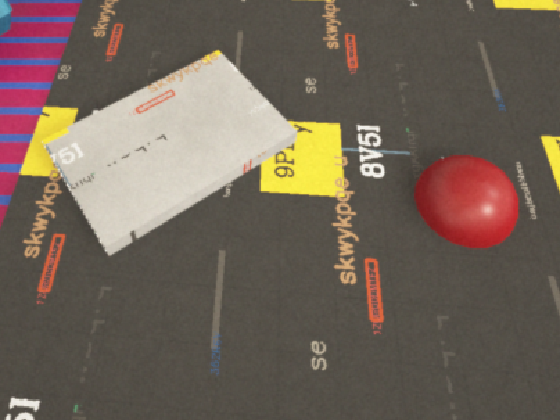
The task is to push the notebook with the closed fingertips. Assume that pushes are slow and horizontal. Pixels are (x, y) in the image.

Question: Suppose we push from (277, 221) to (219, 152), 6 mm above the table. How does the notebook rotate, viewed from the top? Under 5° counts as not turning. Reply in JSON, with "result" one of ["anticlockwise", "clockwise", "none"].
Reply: {"result": "anticlockwise"}
